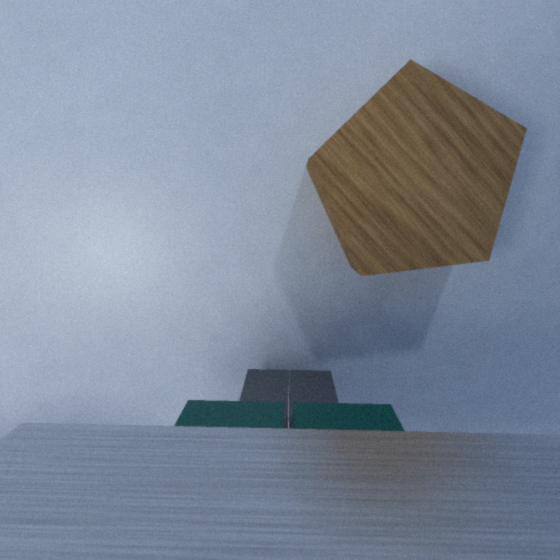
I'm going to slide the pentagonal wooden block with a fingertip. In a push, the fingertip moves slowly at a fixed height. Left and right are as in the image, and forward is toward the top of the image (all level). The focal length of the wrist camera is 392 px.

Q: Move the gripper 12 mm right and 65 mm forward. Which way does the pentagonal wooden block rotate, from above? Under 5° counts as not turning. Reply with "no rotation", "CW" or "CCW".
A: CW

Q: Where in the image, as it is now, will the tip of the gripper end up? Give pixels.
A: (330, 187)

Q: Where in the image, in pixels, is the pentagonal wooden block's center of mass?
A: (407, 182)

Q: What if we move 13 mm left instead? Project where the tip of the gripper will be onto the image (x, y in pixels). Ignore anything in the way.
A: (250, 385)

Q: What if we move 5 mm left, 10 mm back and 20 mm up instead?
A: (271, 446)

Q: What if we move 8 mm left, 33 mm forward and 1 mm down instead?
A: (265, 288)
